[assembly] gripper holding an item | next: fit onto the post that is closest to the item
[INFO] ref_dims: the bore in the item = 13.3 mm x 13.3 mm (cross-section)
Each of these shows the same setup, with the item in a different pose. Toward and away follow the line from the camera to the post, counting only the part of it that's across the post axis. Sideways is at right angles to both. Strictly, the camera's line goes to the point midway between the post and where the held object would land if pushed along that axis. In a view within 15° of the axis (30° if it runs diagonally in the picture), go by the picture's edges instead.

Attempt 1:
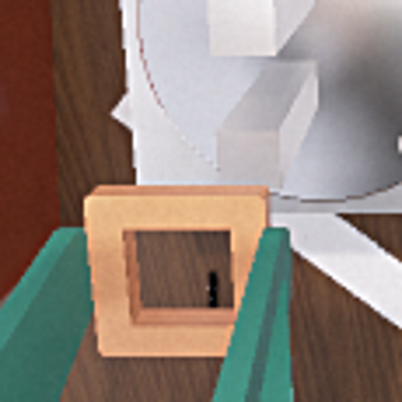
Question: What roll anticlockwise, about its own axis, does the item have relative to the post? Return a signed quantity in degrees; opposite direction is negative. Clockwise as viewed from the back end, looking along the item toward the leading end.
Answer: 0
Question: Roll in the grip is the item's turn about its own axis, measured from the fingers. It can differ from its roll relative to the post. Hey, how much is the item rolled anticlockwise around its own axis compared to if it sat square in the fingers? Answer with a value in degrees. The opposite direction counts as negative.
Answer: 0
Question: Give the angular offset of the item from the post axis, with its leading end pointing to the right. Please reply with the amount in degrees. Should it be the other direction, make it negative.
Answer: 0
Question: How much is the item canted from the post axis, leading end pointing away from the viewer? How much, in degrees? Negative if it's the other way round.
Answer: 0
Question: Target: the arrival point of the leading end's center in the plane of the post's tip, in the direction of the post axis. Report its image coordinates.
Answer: (248,161)

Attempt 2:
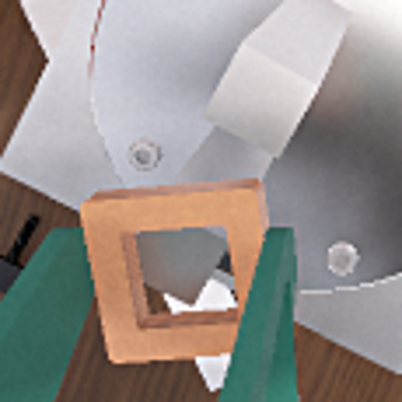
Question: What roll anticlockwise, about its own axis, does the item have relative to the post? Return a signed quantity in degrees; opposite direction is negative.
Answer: 36
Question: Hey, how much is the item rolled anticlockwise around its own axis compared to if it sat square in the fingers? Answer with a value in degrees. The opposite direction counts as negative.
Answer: 6
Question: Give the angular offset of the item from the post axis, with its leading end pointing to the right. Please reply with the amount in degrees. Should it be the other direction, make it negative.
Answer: 2
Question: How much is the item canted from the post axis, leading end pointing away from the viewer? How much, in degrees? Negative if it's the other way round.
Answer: 0
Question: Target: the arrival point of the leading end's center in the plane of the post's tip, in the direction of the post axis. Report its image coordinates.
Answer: (193,259)

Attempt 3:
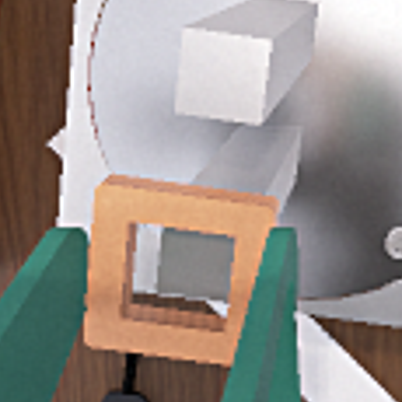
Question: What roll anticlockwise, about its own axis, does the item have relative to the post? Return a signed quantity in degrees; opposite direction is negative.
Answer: 0
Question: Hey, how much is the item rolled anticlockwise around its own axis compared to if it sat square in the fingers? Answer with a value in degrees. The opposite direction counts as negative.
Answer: -9
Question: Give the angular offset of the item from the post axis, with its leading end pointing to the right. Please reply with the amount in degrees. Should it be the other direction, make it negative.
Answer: 0
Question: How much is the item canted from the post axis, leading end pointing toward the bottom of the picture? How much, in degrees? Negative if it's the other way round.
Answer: -2
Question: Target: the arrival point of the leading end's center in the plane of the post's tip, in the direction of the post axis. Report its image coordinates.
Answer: (187,262)

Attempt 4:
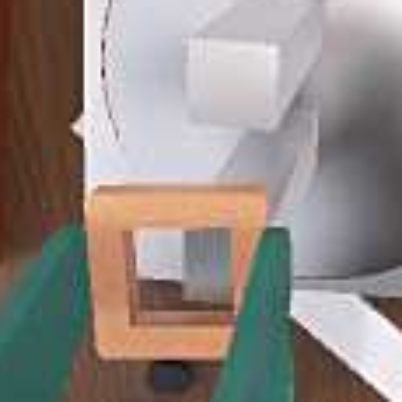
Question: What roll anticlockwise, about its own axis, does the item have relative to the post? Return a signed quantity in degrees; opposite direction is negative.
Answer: 5
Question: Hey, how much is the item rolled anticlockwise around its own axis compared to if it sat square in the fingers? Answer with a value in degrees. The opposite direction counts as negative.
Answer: 0
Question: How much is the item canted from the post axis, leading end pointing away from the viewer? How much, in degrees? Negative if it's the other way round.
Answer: 2
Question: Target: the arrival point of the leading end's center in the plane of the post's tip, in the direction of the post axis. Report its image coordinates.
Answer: (189,262)

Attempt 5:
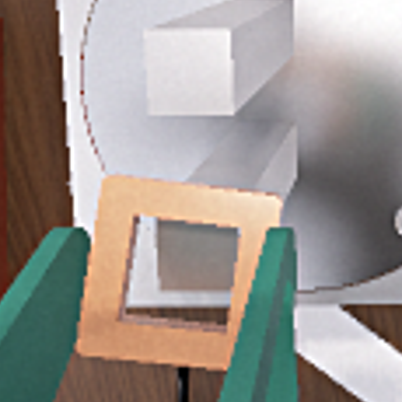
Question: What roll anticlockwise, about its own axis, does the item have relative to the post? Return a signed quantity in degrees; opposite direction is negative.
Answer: -9
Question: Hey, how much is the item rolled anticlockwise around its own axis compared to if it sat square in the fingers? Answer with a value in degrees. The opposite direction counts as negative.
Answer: -8
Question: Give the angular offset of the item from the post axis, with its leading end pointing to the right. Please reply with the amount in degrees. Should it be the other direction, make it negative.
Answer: -6
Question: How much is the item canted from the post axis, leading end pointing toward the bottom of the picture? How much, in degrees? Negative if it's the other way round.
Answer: 12
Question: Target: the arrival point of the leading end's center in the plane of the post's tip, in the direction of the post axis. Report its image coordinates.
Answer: (193,256)
